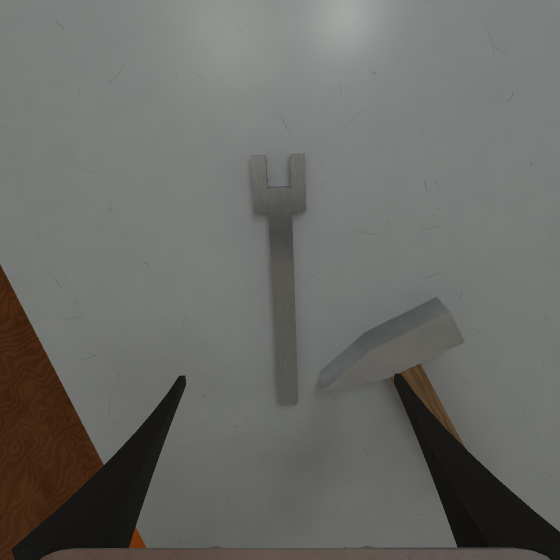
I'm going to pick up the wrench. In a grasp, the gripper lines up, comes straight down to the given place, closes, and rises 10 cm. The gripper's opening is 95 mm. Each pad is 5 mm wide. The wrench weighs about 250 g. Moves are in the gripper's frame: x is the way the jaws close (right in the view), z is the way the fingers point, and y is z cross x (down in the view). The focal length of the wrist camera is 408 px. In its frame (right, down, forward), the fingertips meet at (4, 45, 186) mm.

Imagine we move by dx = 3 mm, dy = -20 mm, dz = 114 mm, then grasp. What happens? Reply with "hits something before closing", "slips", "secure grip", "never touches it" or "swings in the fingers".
secure grip

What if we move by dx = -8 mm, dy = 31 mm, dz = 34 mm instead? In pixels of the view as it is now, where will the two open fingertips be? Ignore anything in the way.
(191, 391) and (360, 390)

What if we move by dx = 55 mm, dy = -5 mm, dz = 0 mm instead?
(305, 369) and (518, 367)
